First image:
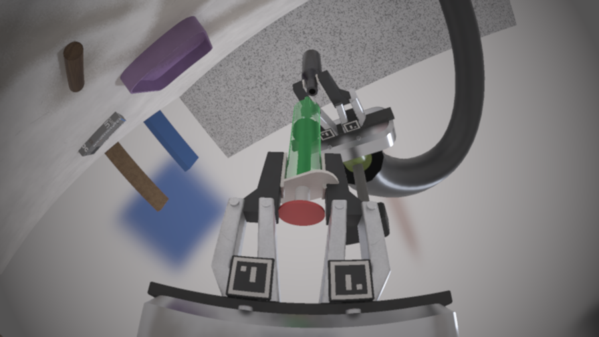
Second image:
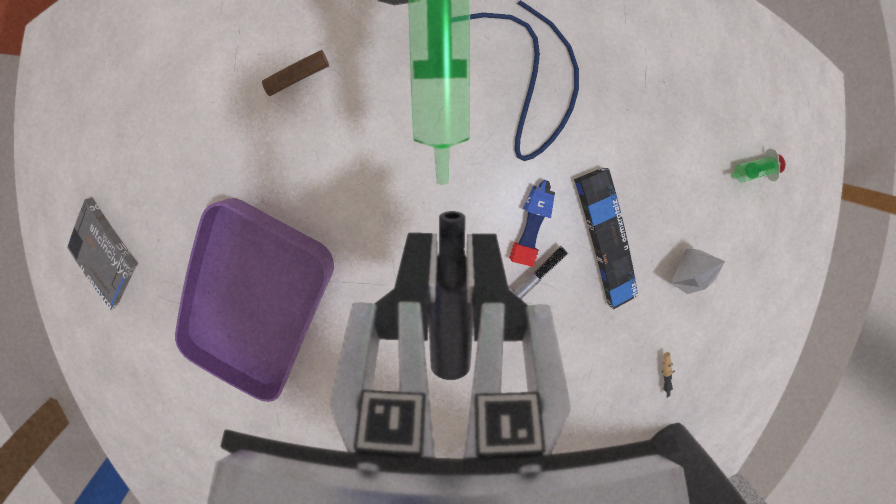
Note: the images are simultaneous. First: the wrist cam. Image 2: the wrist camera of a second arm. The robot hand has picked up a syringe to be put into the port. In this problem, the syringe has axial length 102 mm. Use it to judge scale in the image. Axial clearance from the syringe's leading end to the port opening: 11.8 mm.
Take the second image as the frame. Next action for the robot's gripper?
Move the syringe 3.5 mm right and 1.8 mm toward the camera. Then push it straight in.
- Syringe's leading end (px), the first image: [307, 98]
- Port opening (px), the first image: [312, 91]
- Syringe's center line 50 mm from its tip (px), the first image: [305, 141]
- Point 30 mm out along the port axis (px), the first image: [312, 112]
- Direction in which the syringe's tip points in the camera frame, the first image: [0.05, -0.77, 0.64]
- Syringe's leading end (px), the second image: [442, 182]
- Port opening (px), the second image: [452, 215]
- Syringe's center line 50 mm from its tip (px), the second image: [439, 37]
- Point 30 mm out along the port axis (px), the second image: [453, 132]
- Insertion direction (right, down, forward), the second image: [-0.01, 0.86, 0.51]
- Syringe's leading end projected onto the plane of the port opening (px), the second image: [442, 213]
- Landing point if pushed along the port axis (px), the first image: [307, 91]
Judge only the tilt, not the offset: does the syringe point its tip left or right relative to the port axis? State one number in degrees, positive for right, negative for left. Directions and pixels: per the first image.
+1
